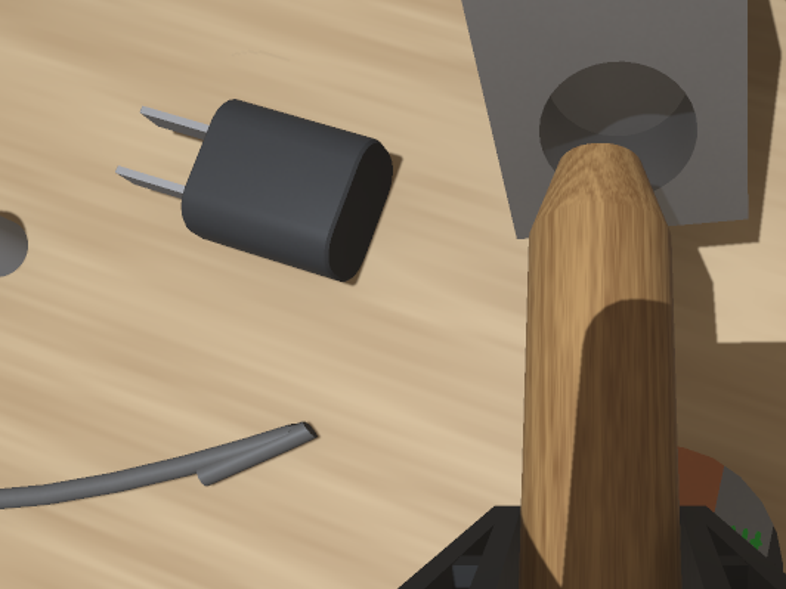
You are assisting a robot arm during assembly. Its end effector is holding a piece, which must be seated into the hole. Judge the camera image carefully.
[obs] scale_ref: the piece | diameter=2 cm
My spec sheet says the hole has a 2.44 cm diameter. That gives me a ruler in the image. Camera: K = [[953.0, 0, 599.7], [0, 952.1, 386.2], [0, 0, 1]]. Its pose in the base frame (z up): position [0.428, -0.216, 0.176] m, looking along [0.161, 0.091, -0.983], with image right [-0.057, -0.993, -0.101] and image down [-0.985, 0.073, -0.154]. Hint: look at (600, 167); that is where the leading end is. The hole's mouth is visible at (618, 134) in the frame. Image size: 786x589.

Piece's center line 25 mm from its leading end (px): (600, 325)
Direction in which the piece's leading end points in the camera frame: [0.00, -0.94, 0.35]
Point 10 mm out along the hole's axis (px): (618, 172)
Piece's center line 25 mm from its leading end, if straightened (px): (598, 283)
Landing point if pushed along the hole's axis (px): (600, 123)

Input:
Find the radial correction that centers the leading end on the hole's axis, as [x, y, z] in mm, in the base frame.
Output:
[-1.2, -2.5, -1.9]

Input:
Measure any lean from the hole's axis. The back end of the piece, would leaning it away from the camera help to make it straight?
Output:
No

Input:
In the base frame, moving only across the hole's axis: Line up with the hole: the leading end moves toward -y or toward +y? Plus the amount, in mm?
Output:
2 mm -y

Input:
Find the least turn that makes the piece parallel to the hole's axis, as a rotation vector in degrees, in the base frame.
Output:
[1, 22, 2]

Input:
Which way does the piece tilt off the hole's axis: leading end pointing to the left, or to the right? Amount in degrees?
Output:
0.2 degrees left

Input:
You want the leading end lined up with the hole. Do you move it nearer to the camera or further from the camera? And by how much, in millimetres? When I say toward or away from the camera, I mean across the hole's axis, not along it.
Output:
2 mm further

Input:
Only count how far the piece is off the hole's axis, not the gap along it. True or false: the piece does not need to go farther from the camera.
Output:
False
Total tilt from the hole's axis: 21.6 degrees
